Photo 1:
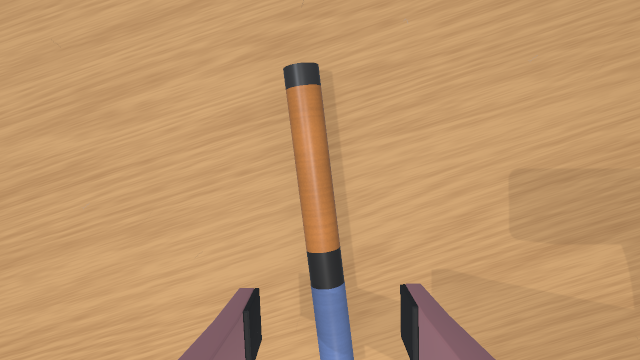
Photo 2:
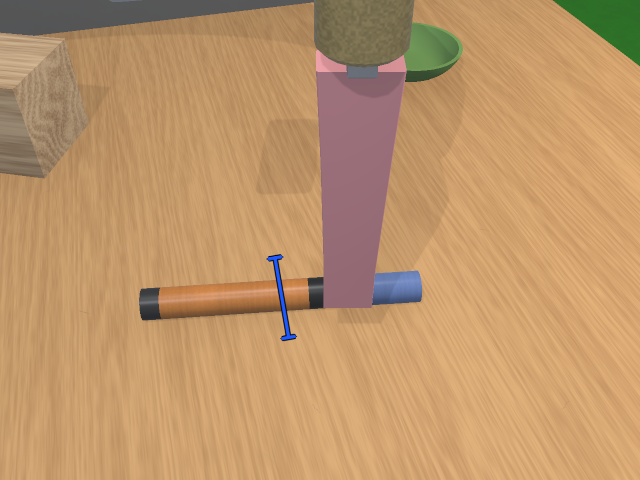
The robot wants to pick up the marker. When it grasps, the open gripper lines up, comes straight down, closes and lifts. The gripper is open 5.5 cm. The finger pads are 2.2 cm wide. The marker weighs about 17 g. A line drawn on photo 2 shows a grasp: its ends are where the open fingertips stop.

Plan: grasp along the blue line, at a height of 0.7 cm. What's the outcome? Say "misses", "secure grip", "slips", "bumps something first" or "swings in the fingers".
secure grip
